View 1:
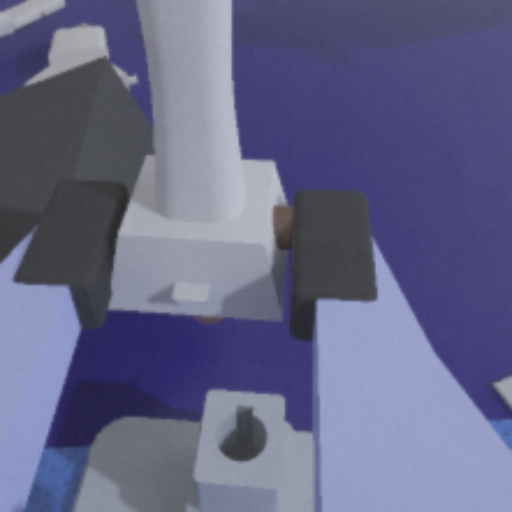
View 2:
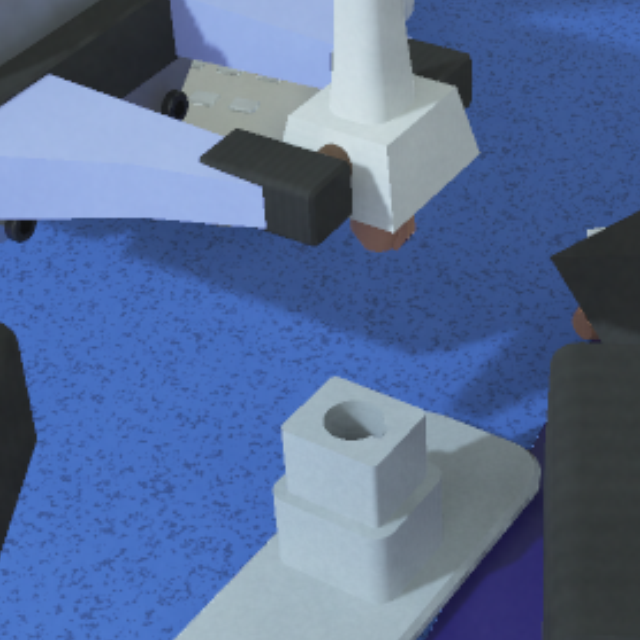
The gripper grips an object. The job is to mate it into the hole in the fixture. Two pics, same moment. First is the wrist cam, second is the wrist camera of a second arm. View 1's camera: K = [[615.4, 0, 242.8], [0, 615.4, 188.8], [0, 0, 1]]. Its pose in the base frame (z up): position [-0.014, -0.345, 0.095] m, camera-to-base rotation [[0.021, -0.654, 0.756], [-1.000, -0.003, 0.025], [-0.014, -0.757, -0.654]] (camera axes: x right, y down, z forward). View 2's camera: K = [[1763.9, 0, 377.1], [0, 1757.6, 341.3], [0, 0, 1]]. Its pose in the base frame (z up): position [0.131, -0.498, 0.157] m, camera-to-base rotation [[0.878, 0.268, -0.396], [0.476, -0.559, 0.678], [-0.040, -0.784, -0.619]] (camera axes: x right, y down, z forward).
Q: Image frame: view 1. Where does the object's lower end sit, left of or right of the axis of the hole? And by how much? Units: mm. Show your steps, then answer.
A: Tip at (209, 310), hole at (241, 436)
Gap along the axis ≈ 28.3 mm
Pushed straight in, it lands at (218, 417)
Its miss has a component of 22.3 px left
Scale that way ≈ 6.12 px/mm
Offset = 22.3 / 6.12 = 3.6 mm
Answer: left, 3.6 mm
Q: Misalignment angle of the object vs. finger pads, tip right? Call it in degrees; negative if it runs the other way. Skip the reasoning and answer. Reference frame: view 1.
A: 0
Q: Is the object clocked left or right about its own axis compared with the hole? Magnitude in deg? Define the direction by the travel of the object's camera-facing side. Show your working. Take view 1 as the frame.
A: Across its tip, its midline runs from (193, 309) to (226, 311)
Matched to the hole, that would run from (193, 309) to (226, 311)
So it's rolled about 0°
Answer: 0°
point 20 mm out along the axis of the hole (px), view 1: (239, 365)
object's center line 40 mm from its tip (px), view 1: (188, 39)
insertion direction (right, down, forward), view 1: [0.01, 0.76, 0.65]
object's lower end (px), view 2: (379, 241)
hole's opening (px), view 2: (353, 420)
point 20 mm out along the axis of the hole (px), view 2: (346, 303)
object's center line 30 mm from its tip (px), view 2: (369, 32)
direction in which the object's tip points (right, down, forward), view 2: [0.04, 0.78, 0.62]
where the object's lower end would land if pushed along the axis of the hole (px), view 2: (387, 409)
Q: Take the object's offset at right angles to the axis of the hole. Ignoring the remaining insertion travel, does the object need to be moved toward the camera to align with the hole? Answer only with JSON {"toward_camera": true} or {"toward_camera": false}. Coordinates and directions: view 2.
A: {"toward_camera": true}
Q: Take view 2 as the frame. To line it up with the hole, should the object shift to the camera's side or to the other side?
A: the camera's side
